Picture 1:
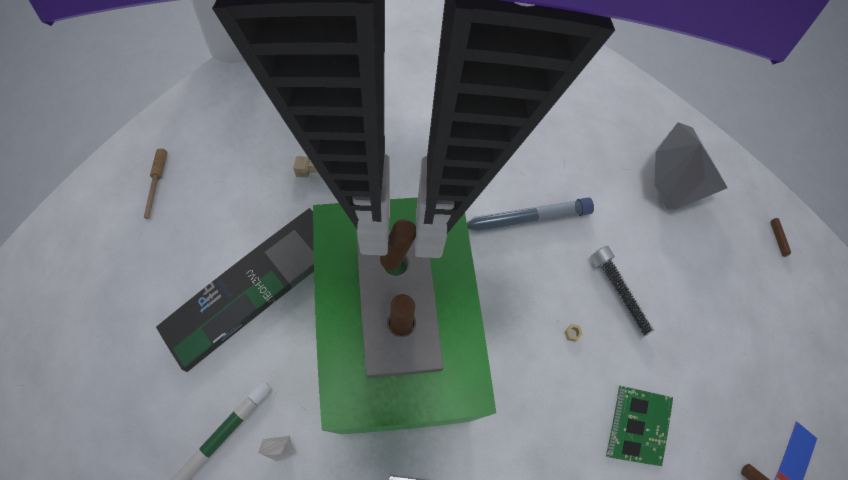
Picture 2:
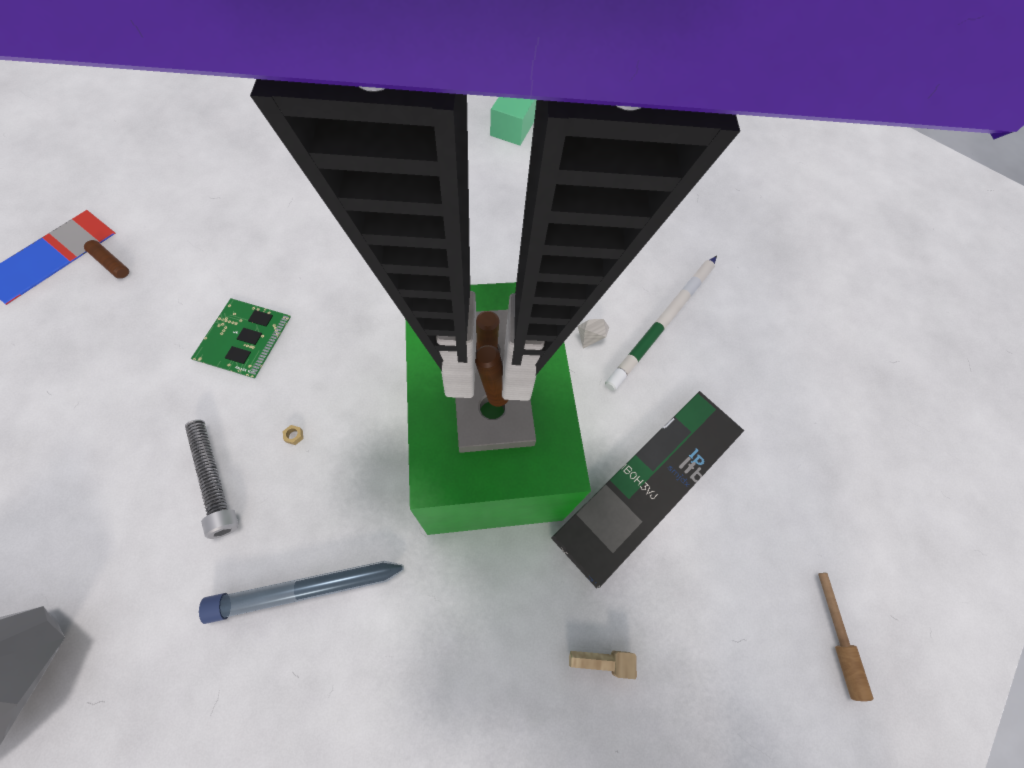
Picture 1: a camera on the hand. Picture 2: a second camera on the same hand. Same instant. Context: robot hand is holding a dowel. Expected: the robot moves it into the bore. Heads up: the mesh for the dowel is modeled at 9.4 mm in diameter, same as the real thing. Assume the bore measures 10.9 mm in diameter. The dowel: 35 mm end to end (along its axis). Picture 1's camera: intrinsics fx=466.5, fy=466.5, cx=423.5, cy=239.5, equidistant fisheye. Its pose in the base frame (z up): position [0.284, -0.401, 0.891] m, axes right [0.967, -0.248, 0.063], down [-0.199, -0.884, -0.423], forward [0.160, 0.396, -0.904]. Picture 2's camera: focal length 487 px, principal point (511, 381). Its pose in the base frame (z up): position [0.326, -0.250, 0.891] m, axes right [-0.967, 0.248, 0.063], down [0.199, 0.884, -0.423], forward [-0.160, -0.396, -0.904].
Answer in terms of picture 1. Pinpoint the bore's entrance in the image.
(395, 263)
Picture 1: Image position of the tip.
(390, 260)
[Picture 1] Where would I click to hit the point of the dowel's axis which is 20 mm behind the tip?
(398, 243)
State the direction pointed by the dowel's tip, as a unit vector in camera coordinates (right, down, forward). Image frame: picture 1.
[-0.23, 0.37, 0.90]
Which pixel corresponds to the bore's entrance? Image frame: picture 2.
(492, 406)
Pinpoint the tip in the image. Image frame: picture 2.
(499, 397)
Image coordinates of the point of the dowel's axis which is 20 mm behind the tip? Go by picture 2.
(492, 374)
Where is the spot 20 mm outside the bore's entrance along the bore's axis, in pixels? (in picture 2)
(493, 387)
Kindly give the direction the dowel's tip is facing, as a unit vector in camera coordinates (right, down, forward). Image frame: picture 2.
[0.10, 0.47, 0.88]
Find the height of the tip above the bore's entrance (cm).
0.69
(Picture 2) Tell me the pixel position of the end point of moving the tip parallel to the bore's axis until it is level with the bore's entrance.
(498, 403)
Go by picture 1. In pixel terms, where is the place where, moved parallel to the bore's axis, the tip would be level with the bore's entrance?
(390, 266)
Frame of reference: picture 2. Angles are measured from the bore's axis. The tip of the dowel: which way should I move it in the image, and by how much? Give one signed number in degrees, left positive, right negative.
10°
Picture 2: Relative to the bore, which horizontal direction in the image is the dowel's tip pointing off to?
Right
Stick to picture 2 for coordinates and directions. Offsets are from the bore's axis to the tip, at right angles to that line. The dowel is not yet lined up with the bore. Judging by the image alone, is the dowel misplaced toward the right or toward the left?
Toward the right
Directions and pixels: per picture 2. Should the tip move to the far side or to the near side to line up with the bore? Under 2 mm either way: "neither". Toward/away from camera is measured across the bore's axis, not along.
neither
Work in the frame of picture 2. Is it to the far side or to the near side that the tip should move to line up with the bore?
Near side
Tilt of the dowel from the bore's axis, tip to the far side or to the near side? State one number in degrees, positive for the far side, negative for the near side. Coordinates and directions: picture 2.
-2
